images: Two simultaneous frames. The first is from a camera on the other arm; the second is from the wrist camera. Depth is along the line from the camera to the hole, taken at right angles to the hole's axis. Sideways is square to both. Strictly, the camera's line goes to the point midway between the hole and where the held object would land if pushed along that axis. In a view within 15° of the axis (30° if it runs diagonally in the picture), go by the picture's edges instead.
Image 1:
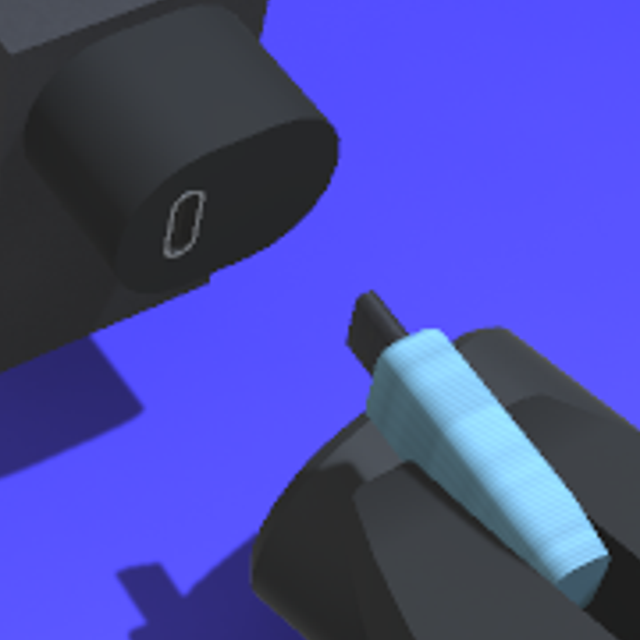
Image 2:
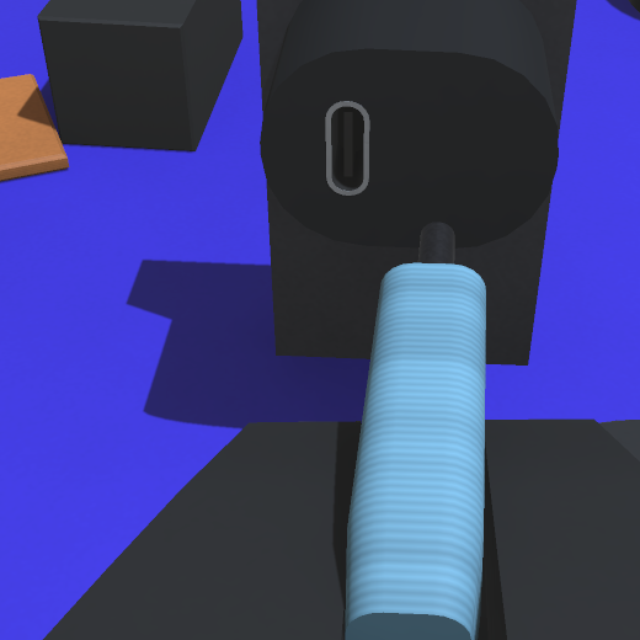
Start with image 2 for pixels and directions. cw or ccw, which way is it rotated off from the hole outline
ccw
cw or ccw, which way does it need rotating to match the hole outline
cw
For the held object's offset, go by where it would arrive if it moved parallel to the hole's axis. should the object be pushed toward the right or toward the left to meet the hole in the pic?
toward the left
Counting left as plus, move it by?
8.0 mm
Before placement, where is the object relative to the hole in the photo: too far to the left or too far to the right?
It's too far to the right.
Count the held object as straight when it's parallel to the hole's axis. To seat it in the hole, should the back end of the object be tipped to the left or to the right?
right
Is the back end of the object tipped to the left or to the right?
left
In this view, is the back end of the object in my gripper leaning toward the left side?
Yes
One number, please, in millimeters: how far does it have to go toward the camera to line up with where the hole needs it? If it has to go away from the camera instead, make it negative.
-1.3 mm
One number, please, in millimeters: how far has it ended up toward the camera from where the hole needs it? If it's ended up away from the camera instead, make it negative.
+1.3 mm
